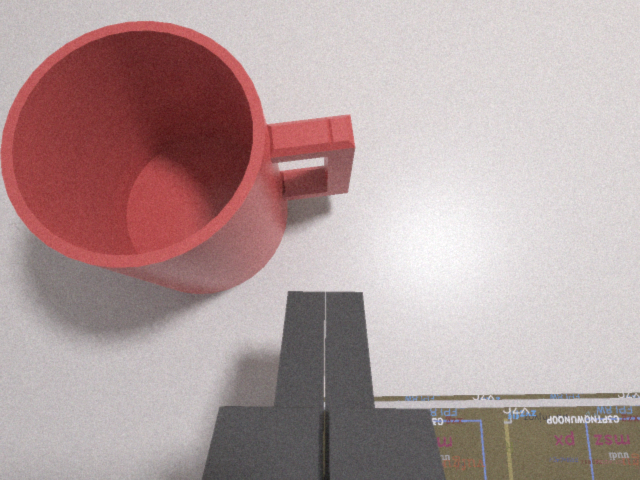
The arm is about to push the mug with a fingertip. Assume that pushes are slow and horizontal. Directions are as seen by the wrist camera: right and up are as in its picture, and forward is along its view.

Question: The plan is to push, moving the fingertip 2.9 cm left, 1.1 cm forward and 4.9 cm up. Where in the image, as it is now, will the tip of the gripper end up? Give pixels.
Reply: (239, 155)

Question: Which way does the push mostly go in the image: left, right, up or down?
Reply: up

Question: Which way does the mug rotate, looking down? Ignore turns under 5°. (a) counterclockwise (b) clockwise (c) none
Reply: a

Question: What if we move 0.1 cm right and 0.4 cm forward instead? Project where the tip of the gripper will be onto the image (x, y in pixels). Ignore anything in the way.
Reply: (327, 304)

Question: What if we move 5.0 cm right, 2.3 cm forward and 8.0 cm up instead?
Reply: (462, 76)

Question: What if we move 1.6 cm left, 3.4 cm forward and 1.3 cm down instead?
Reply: (283, 326)

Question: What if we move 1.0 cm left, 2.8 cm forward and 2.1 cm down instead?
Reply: (297, 351)
